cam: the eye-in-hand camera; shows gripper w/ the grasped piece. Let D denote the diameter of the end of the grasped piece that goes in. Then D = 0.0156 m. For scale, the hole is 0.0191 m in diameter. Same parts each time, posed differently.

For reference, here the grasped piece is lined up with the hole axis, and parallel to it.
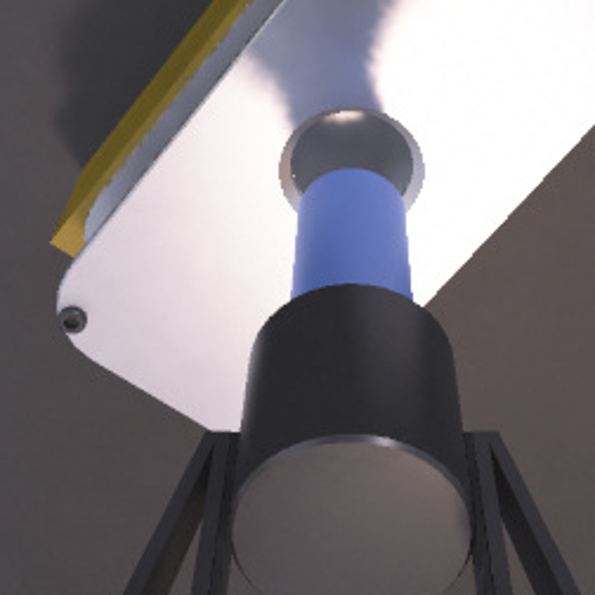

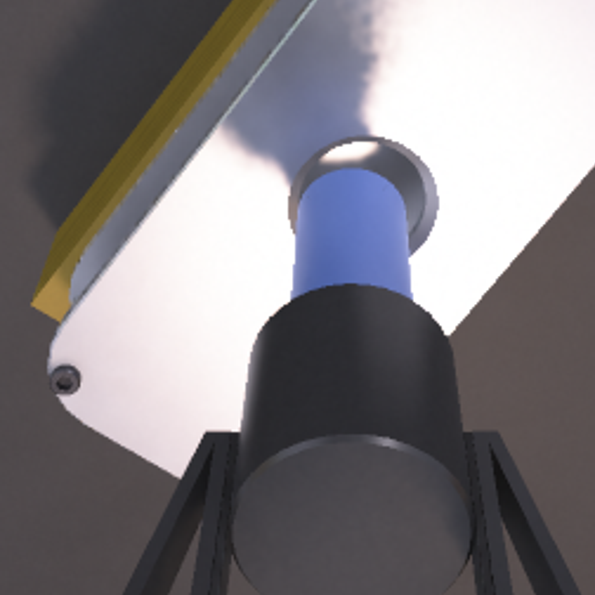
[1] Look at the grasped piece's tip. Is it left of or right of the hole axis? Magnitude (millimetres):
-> 1.8 mm left
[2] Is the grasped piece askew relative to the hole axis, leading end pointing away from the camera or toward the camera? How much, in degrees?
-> 4° toward
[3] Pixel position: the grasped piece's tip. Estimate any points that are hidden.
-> [351, 209]
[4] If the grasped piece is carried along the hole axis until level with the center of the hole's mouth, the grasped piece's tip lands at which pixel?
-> [350, 199]
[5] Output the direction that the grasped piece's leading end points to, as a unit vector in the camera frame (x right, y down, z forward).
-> [0.00, -0.35, 0.94]
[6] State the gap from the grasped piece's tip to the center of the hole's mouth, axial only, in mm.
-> 3.1

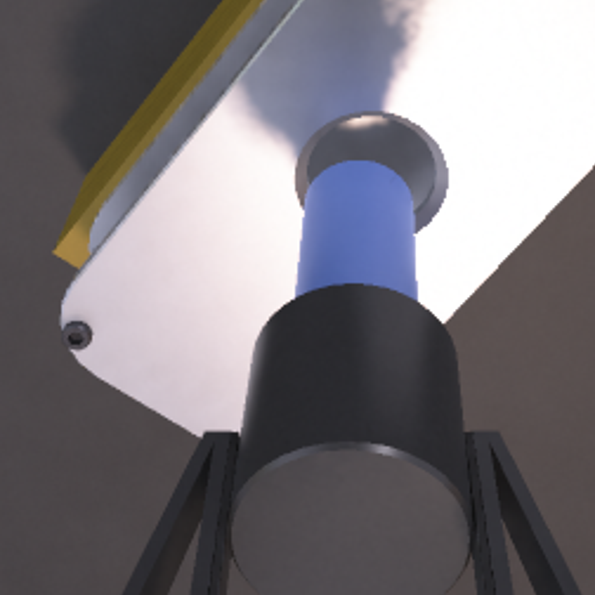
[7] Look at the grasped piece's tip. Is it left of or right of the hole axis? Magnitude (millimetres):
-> 1.9 mm left
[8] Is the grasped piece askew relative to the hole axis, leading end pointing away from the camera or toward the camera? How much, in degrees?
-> 2° toward
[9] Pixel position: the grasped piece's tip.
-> [358, 199]
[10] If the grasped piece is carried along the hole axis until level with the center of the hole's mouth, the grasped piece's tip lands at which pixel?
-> [358, 191]
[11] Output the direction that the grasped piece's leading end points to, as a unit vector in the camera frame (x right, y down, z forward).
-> [0.02, -0.39, 0.92]
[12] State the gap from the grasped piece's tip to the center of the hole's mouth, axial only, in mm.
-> 2.4

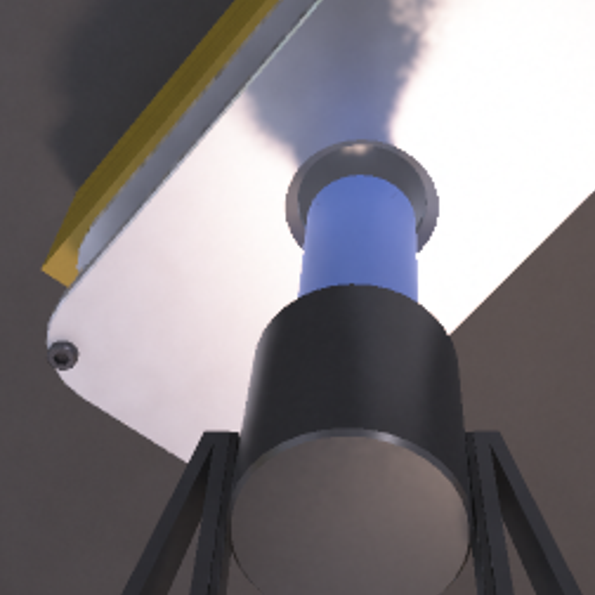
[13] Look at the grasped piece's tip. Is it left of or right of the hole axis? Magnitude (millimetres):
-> 0.1 mm left
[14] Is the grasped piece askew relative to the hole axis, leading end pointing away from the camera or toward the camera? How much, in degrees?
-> 1° away
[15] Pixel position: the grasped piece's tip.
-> [361, 216]
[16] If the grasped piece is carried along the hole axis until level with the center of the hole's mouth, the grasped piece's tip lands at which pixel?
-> [361, 213]
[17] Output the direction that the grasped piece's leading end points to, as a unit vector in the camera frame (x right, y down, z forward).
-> [0.03, -0.33, 0.94]
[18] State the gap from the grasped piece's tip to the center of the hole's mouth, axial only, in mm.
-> 0.7

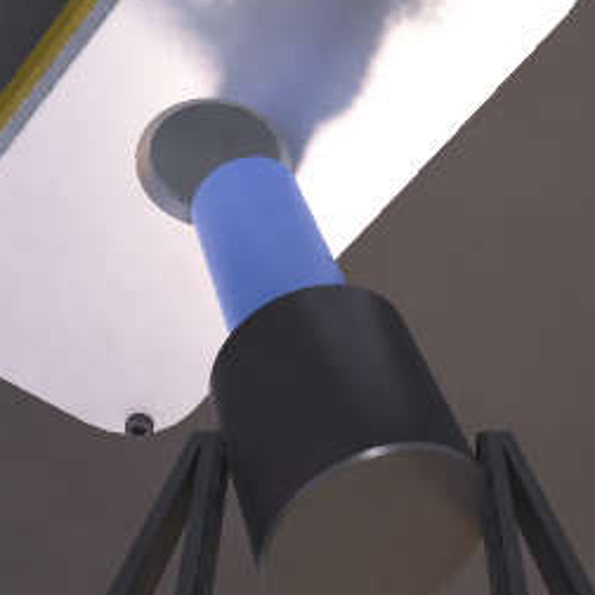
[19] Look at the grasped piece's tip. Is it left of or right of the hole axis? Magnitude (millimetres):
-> 4.9 mm right
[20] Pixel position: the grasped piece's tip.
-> [243, 196]
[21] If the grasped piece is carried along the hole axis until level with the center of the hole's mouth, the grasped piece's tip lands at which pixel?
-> [245, 179]
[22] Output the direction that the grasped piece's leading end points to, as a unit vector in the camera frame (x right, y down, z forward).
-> [-0.30, -0.41, 0.86]
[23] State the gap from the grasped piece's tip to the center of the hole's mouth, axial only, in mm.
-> 4.2

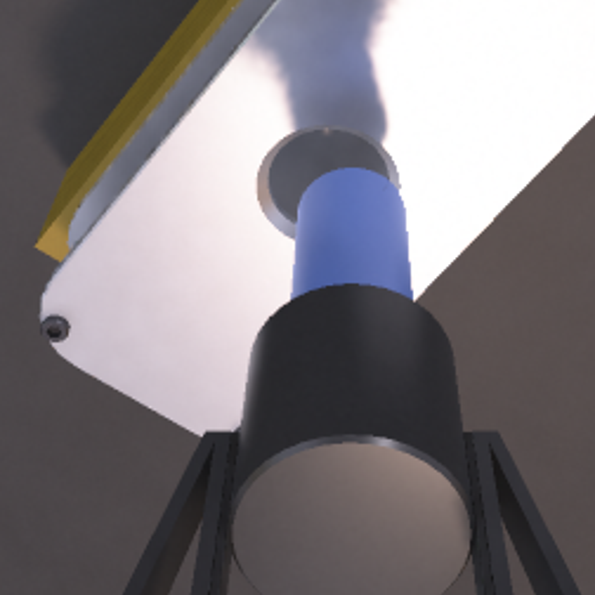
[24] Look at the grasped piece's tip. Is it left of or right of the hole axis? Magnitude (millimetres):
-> 3.6 mm right
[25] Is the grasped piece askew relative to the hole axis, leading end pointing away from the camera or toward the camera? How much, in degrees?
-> 2° away
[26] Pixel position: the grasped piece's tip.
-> [352, 208]
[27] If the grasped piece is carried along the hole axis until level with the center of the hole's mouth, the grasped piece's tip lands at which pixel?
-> [352, 165]
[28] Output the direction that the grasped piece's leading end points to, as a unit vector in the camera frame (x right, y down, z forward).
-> [0.00, -0.36, 0.93]
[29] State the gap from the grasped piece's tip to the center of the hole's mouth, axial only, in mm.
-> 11.6

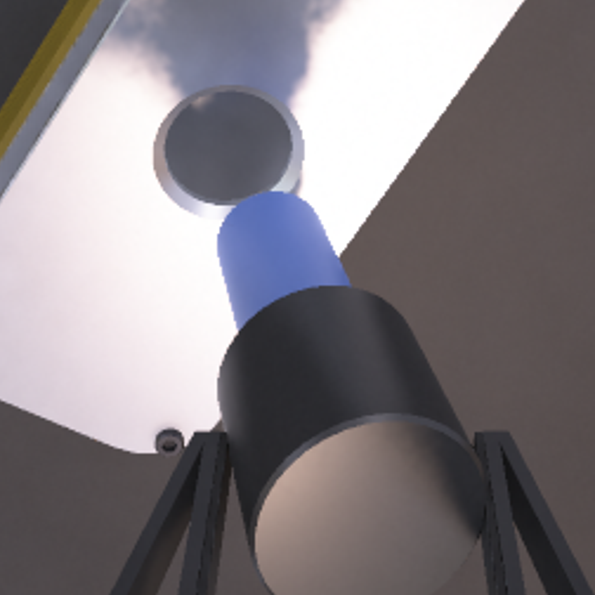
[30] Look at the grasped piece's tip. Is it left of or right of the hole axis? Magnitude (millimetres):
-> 4.2 mm right
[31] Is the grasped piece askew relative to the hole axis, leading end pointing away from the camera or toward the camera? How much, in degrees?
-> 3° away
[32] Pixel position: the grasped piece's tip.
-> [268, 234]
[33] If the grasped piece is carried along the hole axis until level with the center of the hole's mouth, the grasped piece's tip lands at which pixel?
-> [264, 206]
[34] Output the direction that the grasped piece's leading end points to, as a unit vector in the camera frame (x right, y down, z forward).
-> [-0.24, -0.27, 0.93]
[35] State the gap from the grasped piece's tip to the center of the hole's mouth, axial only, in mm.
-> 8.0

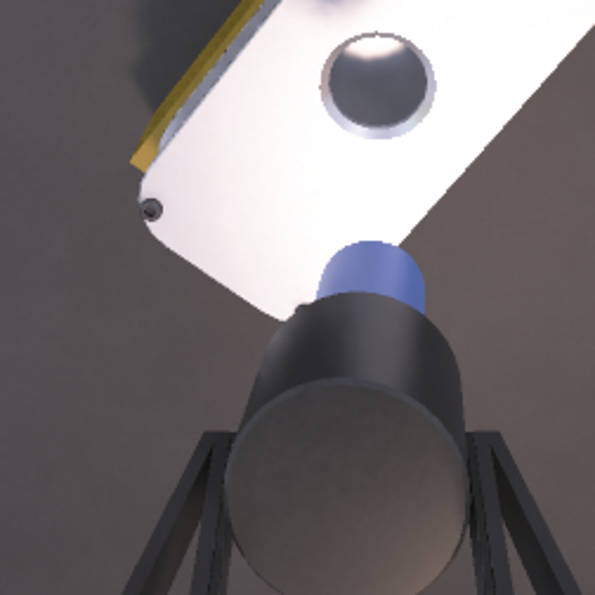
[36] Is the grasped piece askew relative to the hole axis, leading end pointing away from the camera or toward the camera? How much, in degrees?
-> 12° away
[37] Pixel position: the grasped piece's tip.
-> [372, 286]
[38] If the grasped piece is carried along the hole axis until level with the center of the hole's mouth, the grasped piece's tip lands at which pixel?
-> [376, 132]
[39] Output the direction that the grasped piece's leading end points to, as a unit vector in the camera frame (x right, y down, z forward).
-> [0.06, -0.09, 0.99]
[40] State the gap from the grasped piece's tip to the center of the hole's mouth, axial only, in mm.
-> 56.0
